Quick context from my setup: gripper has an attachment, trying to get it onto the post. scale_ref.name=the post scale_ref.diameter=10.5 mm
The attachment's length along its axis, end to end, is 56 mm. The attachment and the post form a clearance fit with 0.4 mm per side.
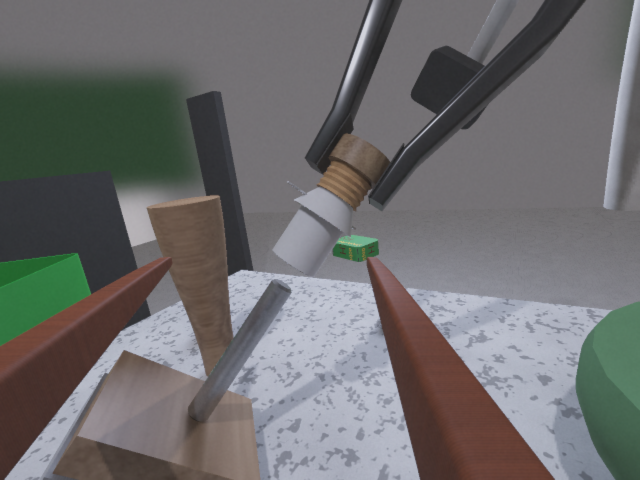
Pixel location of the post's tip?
(283, 284)
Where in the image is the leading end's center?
(293, 263)
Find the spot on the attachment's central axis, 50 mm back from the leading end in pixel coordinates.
(358, 164)
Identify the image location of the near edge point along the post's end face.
(282, 285)
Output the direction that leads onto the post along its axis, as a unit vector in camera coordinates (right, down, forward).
[-0.55, 0.83, 0.03]
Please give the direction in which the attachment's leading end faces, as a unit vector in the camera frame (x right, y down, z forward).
[-0.55, 0.83, 0.03]
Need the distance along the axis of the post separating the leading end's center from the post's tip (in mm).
11 mm
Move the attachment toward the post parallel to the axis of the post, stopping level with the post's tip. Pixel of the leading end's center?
(279, 284)
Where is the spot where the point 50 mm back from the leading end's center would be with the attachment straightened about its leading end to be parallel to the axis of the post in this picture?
(358, 164)
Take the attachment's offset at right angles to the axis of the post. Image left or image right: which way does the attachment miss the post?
Image left
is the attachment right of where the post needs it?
no
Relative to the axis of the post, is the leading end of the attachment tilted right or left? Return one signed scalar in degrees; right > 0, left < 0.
0
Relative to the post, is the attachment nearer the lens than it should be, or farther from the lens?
Nearer
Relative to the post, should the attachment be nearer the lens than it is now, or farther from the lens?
Farther
